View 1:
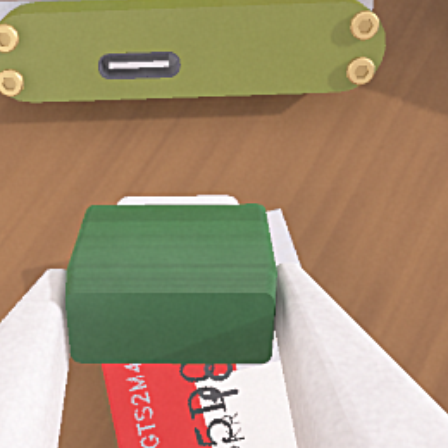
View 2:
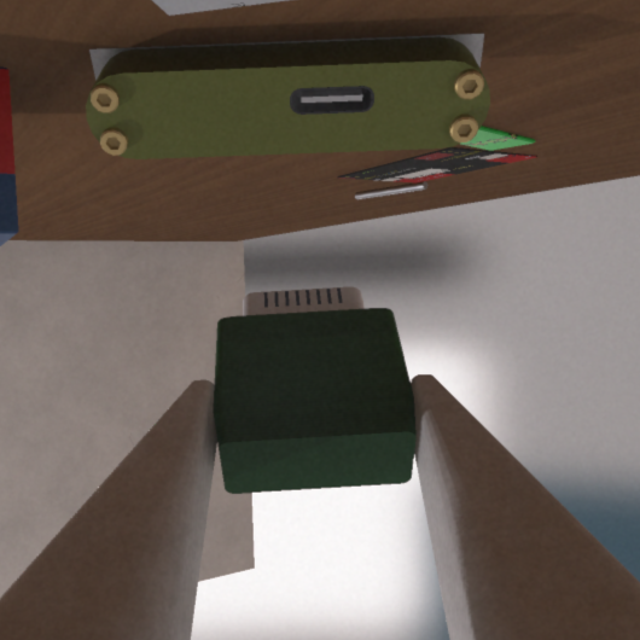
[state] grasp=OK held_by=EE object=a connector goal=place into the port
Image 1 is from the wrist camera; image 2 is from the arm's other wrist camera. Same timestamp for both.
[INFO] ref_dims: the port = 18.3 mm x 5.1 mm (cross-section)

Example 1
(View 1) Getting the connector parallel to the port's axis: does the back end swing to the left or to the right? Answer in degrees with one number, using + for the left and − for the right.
-2.8
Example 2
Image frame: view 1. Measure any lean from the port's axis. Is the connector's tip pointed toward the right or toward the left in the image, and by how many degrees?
Toward the right, 2.8°
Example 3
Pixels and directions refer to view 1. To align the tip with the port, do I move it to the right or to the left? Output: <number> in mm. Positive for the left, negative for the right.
7.4
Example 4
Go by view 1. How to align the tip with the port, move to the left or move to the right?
left
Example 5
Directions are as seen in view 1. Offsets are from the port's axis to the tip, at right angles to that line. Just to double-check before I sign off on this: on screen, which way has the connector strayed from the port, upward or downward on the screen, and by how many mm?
Downward, 1.7 mm
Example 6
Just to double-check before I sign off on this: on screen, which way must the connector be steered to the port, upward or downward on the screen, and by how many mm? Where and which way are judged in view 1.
Upward, 1.7 mm
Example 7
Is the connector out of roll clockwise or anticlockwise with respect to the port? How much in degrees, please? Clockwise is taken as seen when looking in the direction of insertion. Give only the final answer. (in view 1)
0.0 degrees
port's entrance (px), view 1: [139, 65]
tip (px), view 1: [177, 209]
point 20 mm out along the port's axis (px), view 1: [136, 88]
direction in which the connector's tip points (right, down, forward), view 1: [0.06, -0.45, 0.89]
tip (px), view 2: [302, 300]
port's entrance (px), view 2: [332, 100]
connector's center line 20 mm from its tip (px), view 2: [311, 396]
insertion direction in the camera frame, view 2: [0.00, -0.66, 0.75]
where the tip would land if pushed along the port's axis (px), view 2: [299, 93]
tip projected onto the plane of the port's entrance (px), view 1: [170, 72]
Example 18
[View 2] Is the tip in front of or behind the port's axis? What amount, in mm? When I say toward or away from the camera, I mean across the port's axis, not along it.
2.3 mm in front
